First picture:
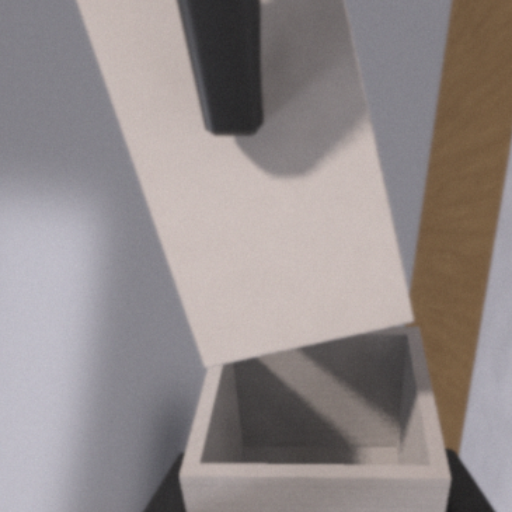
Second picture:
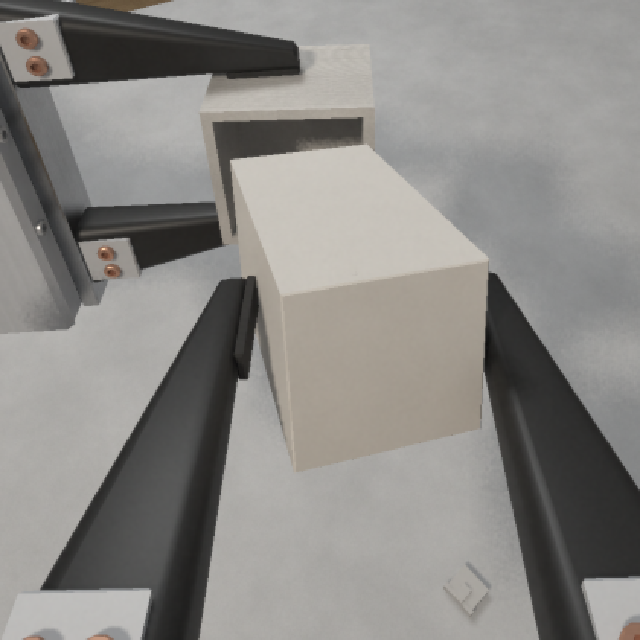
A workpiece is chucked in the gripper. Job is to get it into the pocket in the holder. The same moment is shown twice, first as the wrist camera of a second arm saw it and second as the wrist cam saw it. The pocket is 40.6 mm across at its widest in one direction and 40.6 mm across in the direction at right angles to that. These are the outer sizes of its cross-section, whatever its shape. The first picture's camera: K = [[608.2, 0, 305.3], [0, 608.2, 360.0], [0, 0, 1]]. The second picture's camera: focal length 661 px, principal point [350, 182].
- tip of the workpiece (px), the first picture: [316, 314]
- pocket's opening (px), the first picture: [316, 390]
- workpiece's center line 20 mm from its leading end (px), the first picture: [287, 211]
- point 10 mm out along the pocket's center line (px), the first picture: [315, 350]
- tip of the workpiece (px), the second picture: [303, 215]
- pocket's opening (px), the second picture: [293, 181]
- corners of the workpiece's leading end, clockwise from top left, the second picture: [229, 159], [366, 143], [369, 264], [242, 285]
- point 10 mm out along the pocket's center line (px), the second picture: [291, 202]
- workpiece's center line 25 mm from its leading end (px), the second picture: [326, 255]
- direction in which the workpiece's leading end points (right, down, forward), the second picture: [-0.28, -0.33, 0.90]
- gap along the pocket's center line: 15.8 mm
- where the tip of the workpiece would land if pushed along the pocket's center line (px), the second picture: [306, 180]
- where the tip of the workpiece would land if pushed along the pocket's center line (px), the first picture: [317, 379]

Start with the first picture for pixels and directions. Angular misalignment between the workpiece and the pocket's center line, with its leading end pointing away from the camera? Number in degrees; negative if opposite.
-17

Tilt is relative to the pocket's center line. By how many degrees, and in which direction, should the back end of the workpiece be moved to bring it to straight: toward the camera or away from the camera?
17°, toward the camera

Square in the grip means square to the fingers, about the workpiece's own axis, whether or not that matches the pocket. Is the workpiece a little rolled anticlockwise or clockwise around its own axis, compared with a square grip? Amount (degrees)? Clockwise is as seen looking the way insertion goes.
0°

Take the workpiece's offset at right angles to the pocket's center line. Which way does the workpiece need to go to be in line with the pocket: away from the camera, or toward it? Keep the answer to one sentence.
It needs to go toward the camera.

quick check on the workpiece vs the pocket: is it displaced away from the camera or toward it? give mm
away from the camera, 3.7 mm

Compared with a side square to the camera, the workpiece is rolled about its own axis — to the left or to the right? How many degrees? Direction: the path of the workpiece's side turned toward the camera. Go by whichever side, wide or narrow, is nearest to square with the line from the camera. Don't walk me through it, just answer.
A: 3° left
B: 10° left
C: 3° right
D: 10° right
B

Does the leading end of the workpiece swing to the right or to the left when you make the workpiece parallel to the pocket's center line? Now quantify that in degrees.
14° left

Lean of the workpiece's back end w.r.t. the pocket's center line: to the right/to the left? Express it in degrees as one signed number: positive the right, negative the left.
-14

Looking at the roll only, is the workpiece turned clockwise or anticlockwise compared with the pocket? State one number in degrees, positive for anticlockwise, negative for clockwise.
-2

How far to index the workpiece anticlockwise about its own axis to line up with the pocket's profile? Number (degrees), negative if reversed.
2

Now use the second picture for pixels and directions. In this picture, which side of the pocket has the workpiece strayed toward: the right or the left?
It has strayed toward the right.

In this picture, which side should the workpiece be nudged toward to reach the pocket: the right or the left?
It should be nudged toward the left.

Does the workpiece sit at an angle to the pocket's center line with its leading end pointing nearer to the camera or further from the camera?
further

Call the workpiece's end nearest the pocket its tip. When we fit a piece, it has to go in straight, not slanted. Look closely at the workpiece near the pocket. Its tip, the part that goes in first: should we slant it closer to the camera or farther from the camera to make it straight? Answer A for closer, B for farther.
A
